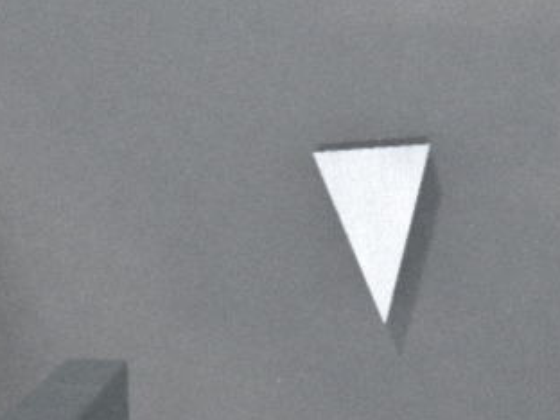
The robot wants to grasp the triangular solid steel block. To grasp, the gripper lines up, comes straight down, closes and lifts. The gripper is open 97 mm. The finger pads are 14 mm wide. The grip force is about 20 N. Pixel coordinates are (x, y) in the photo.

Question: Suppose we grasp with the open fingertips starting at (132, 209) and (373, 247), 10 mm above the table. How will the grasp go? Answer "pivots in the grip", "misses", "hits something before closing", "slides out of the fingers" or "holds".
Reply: hits something before closing
